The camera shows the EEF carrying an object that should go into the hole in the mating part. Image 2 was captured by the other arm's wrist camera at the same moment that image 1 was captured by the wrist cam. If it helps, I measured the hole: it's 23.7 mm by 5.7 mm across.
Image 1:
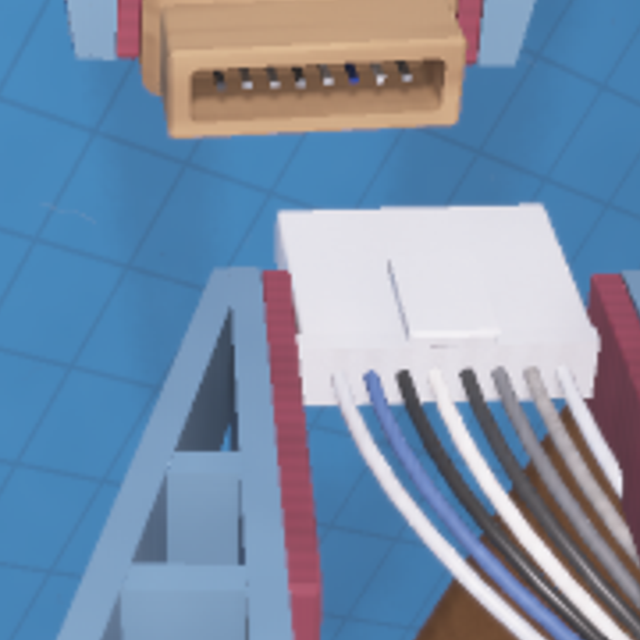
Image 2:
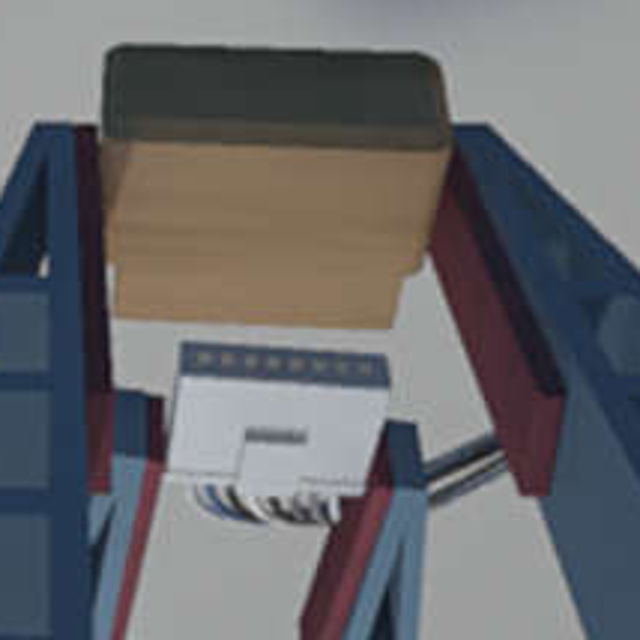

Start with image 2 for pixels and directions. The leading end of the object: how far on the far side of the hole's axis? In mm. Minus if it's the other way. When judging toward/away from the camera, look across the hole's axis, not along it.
4.5

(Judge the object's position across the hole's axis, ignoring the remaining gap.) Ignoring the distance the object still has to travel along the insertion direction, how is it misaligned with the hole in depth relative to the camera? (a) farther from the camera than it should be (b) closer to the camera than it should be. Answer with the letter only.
a

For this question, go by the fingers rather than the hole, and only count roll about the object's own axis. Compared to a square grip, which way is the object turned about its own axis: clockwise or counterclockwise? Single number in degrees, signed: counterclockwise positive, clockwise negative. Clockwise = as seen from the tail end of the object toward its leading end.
0

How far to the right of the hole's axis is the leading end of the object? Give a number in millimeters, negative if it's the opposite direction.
4.6

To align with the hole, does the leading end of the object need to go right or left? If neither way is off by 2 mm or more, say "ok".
left

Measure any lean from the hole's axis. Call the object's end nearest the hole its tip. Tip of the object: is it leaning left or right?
Right.

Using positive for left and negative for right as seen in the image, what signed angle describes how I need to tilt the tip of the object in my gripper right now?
2°
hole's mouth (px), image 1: (317, 90)
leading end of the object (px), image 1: (408, 230)
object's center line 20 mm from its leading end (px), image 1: (450, 372)
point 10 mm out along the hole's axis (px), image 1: (336, 149)
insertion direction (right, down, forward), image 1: [-0.08, -0.57, 0.82]
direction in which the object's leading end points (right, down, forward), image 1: [-0.04, -0.55, 0.84]
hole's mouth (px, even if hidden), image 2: (250, 290)
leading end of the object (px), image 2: (285, 363)
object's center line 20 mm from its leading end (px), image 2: (263, 467)
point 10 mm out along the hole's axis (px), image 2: (243, 349)
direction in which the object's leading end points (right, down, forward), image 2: [0.03, -0.73, -0.69]
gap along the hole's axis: 17.5 mm
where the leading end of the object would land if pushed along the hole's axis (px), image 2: (300, 262)
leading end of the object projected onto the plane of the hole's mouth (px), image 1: (369, 123)
